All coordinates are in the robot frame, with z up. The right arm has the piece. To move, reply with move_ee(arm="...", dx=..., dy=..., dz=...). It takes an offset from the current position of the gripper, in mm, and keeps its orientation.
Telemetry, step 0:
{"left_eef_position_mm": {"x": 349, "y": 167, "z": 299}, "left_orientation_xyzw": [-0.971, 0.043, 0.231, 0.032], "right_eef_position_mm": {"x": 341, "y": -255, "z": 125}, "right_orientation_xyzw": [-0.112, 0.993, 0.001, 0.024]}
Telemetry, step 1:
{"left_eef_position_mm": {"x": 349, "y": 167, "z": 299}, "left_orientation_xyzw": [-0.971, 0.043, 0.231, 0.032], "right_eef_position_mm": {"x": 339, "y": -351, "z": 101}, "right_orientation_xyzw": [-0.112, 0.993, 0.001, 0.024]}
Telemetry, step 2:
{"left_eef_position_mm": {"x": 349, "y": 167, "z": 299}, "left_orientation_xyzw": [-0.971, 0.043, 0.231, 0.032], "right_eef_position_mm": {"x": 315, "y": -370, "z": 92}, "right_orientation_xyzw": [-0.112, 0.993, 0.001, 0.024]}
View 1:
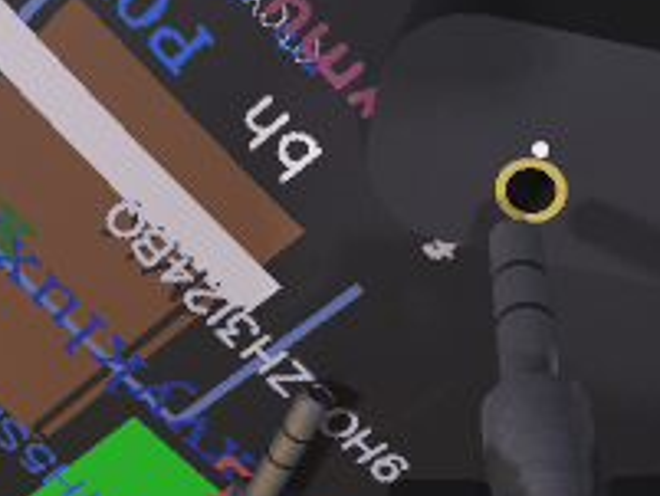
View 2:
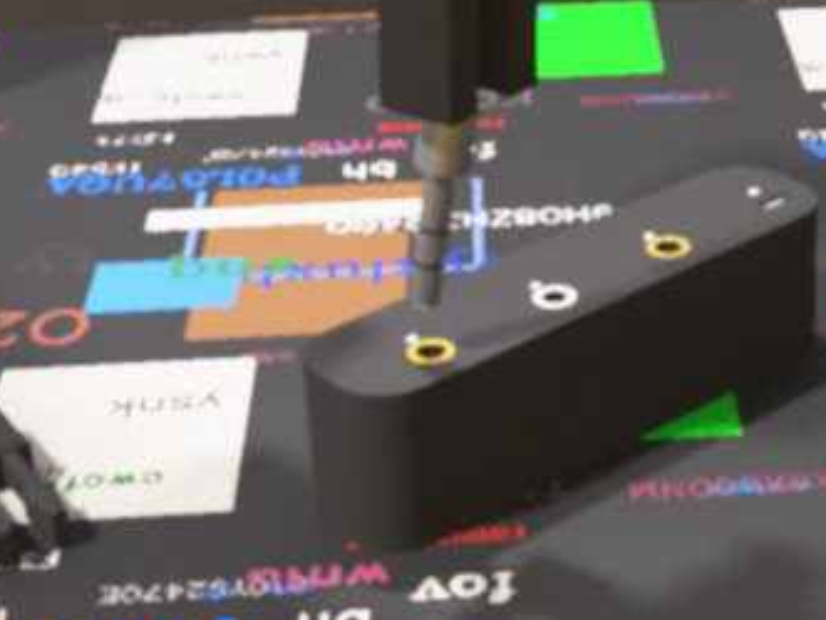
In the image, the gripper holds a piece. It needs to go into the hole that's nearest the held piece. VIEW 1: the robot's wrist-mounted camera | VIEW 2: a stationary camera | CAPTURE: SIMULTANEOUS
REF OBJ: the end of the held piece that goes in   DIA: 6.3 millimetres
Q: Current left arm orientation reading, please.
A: [-0.971, 0.043, 0.231, 0.032]

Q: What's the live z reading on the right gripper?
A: 92

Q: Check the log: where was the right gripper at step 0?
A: {"x": 341, "y": -255, "z": 125}

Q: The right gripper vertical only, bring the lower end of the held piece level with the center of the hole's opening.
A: move_ee(arm="right", dx=0, dy=0, dz=-11)
